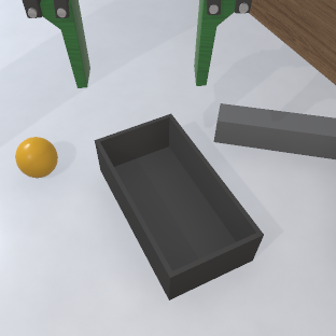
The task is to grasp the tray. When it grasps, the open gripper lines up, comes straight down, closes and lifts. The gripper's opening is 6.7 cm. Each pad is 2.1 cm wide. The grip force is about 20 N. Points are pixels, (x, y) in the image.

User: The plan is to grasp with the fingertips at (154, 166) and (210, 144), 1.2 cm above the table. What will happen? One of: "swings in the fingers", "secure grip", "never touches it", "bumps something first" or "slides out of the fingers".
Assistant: secure grip
